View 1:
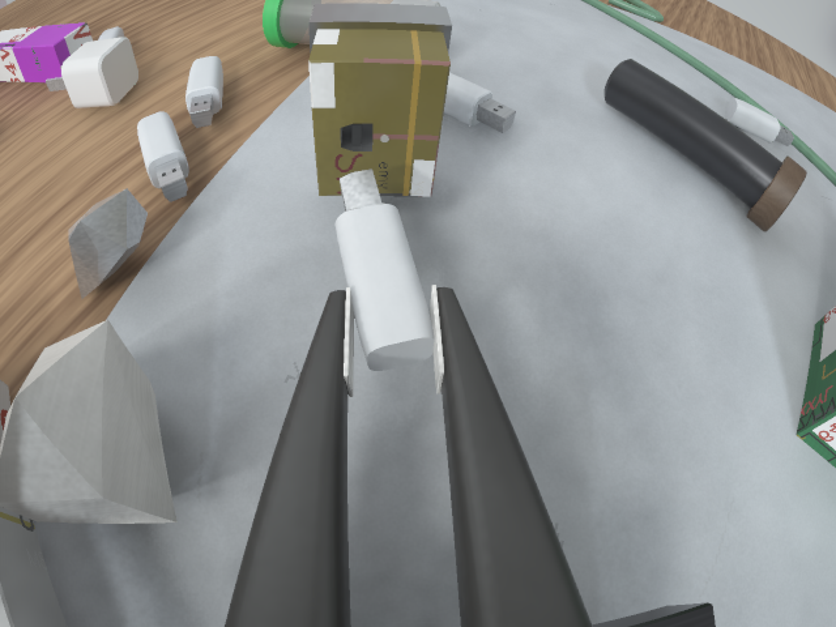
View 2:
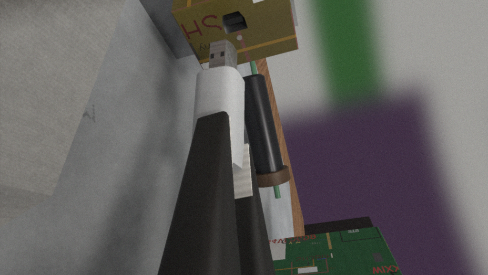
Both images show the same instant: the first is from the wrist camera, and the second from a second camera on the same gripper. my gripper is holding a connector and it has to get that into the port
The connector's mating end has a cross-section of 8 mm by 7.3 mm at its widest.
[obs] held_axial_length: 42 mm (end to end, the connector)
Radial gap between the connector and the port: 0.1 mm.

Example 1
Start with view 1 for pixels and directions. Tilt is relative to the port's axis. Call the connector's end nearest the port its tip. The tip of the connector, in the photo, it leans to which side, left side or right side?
left
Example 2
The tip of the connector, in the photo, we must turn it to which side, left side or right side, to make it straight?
right
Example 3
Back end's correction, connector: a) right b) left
b
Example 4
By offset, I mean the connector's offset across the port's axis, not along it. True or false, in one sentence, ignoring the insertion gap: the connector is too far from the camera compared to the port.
True, it is too far from the camera.
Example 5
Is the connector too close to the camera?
No.
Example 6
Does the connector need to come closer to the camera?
Yes.
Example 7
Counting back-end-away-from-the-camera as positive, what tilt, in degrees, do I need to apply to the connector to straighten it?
-6 degrees
